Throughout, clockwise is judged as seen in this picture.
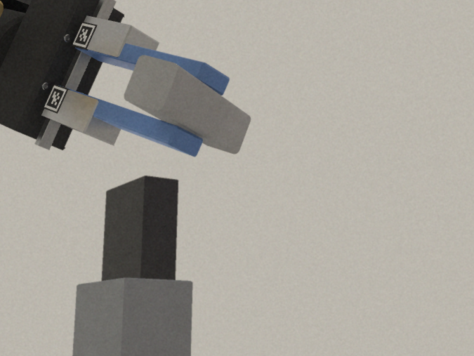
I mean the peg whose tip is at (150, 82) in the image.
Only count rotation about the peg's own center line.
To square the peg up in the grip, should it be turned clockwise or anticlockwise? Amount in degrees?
3° clockwise
